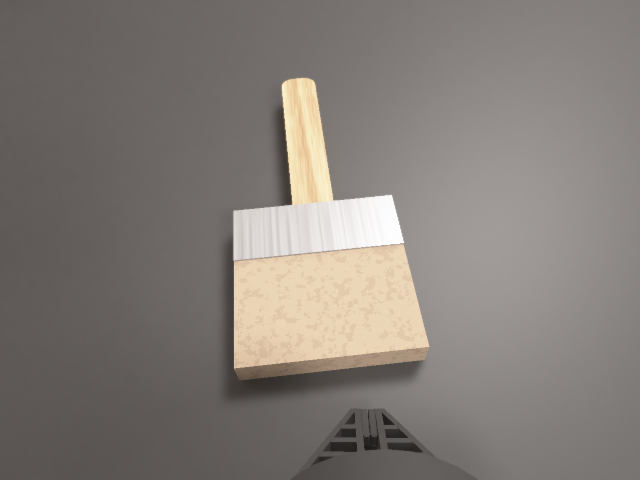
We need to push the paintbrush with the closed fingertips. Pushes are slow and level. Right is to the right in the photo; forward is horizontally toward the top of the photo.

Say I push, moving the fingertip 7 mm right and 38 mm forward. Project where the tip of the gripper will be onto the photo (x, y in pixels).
(378, 312)

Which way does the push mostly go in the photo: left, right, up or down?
up

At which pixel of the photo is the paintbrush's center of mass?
(316, 230)

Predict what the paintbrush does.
It slides, and turns counterclockwise by about 5° (seen from above).

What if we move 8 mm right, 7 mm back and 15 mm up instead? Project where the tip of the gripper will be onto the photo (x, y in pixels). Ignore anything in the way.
(397, 421)

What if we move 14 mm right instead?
(408, 413)

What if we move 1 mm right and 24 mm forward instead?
(365, 346)

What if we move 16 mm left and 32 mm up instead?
(317, 381)
